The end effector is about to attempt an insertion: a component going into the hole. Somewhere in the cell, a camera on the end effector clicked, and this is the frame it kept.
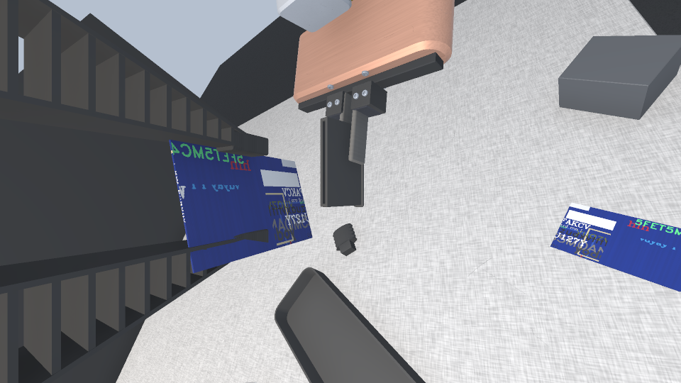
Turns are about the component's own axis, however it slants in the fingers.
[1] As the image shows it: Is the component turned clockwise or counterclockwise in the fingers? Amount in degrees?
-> Counterclockwise, 16°
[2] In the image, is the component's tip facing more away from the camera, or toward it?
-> Away
